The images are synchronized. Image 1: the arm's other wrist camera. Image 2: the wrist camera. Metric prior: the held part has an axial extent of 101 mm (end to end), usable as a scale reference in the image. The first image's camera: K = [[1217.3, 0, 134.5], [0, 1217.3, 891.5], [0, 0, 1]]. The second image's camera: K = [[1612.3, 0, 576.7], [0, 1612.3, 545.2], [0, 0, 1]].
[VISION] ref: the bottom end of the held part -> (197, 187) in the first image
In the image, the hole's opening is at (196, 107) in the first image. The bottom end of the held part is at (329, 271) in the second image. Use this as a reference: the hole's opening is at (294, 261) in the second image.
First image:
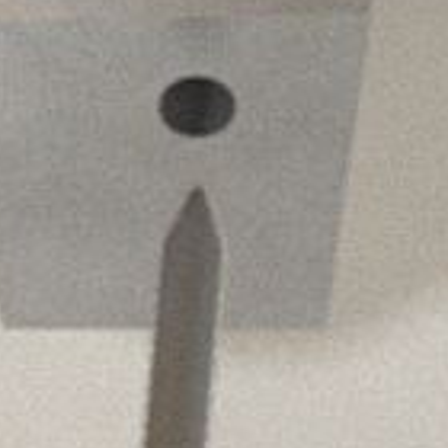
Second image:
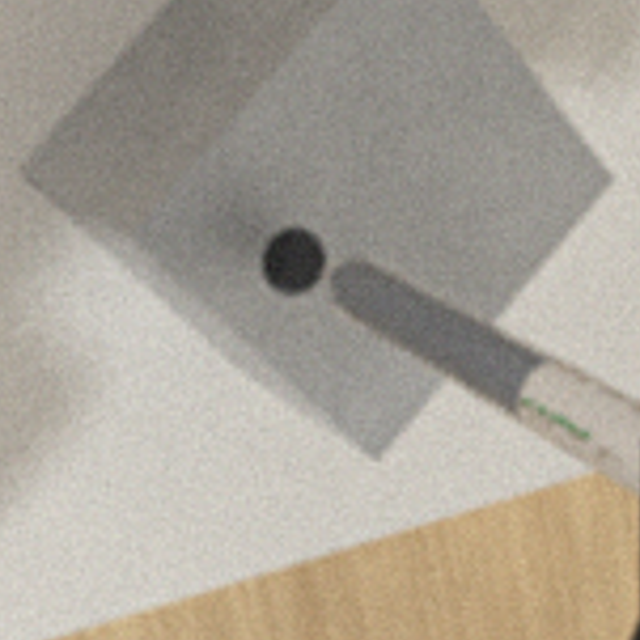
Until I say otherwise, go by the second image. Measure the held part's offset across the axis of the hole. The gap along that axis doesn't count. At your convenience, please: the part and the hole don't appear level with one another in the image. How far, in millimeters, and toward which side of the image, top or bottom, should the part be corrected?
Toward the bottom, 1 mm
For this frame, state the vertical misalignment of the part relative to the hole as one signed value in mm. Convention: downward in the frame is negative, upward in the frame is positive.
+1 mm
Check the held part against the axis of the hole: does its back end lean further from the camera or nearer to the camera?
further
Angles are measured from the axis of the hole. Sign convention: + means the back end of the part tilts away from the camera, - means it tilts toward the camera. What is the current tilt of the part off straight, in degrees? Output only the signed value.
+2
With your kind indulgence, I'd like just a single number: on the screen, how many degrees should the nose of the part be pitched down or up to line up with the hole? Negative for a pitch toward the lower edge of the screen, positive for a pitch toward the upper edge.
-2°
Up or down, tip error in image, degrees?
Up 2°
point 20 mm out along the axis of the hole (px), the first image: (191, 261)
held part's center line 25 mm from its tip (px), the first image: (180, 382)
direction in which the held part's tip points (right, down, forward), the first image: [0.09, -0.98, 0.17]
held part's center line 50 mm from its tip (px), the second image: (550, 397)
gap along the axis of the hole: 10 mm
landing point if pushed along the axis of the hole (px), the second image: (295, 255)
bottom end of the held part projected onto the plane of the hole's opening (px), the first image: (200, 113)
